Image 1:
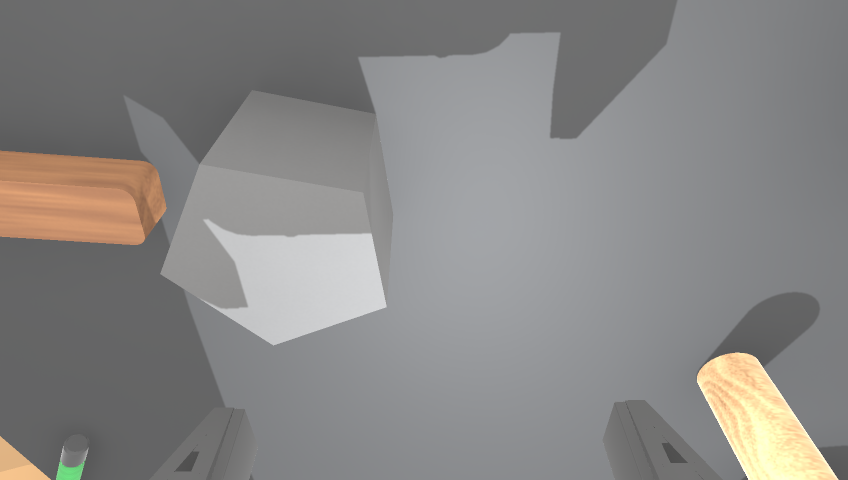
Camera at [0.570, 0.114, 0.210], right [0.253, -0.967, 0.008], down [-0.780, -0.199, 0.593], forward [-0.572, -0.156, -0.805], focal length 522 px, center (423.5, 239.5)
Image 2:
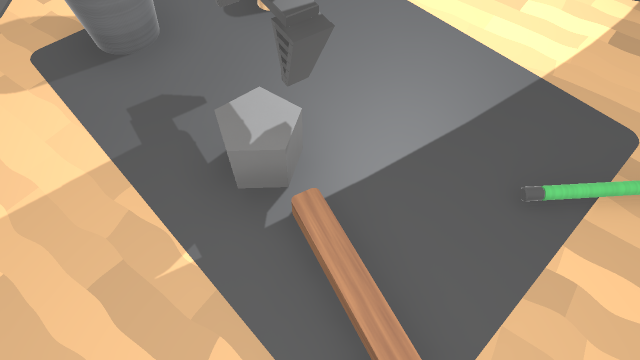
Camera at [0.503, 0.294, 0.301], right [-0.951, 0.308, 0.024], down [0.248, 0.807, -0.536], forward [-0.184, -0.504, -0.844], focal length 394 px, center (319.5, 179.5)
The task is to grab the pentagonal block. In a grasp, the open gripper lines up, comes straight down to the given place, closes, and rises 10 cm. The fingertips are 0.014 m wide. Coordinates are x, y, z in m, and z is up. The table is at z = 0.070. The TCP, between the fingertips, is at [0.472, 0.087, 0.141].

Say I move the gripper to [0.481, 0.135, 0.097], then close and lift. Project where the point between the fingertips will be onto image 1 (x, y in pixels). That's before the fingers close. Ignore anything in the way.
[261, 231]

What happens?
It's held firmly, and lifts cleanly.

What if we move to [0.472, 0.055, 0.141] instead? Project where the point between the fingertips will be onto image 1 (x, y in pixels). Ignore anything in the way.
[560, 443]

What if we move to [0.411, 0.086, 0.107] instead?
[382, 438]

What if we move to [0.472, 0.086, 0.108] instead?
[428, 316]

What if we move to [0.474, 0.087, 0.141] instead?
[432, 418]
